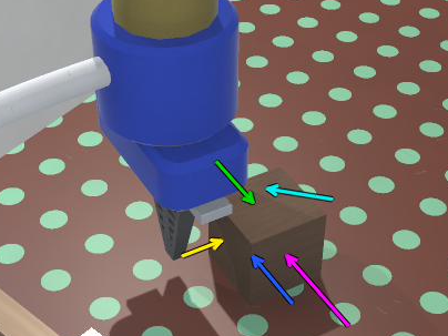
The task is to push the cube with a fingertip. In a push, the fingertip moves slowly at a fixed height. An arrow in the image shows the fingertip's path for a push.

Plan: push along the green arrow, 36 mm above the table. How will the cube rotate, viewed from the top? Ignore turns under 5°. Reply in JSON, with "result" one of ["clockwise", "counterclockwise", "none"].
{"result": "none"}
